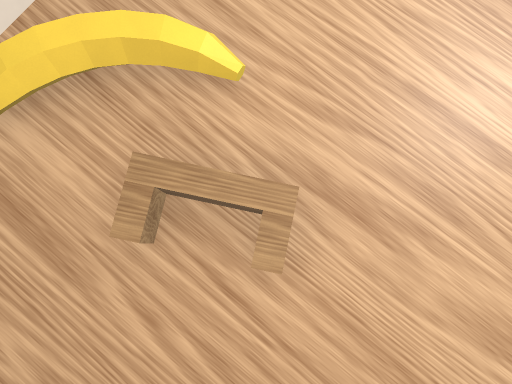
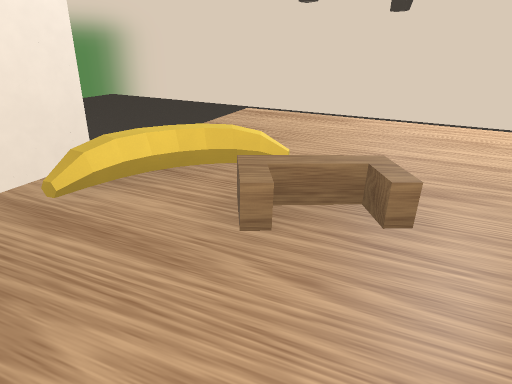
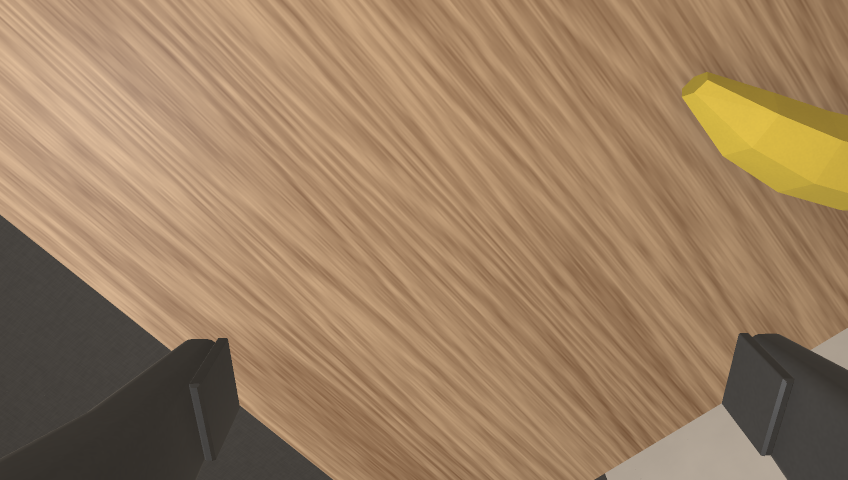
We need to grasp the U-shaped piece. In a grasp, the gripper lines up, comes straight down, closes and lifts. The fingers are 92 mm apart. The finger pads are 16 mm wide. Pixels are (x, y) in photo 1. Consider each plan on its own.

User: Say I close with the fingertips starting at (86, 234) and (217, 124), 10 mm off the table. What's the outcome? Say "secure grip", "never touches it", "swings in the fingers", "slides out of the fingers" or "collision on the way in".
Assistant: slides out of the fingers

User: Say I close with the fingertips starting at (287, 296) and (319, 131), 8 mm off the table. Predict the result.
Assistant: It slips out of the fingers as they lift.

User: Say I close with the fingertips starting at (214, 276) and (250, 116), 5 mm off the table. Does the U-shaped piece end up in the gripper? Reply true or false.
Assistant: true

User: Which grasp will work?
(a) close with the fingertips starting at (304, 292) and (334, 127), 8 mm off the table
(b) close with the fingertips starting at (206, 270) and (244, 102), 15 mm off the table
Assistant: (b)

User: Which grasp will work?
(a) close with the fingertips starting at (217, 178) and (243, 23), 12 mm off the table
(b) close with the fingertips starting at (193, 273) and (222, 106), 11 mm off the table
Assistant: (b)

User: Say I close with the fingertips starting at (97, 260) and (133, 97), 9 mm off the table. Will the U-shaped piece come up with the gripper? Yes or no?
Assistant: No
